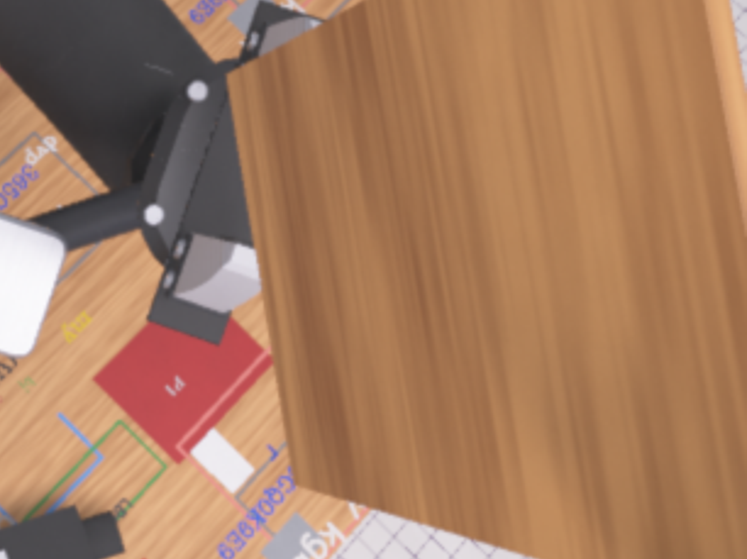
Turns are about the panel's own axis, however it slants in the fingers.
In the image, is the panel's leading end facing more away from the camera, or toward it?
Away
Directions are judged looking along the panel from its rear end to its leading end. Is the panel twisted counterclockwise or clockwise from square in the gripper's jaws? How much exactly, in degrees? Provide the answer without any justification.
Counterclockwise, 11°
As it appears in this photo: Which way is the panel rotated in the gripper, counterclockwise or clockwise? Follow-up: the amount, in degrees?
Counterclockwise, 11°
